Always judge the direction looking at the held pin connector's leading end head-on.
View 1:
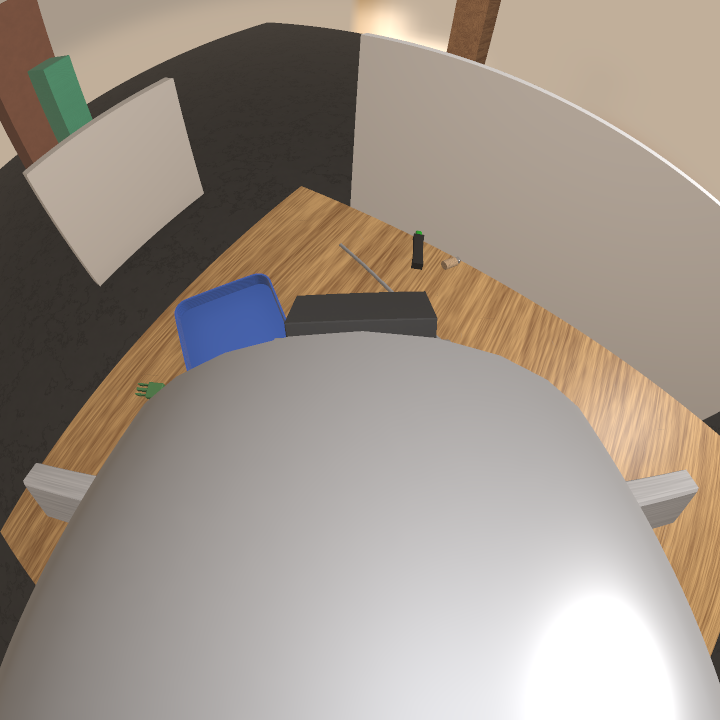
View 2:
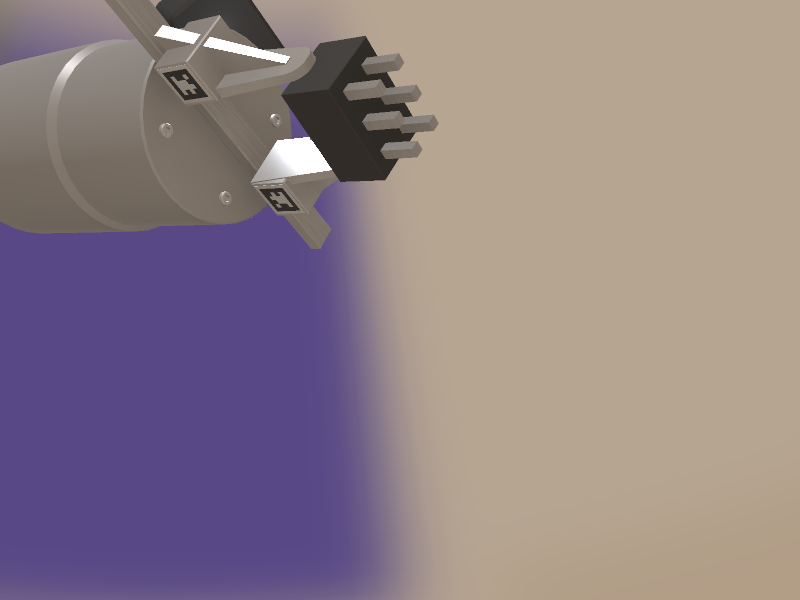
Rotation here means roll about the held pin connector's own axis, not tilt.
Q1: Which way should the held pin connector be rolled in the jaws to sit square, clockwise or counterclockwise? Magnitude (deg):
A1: counterclockwise, 3 deg
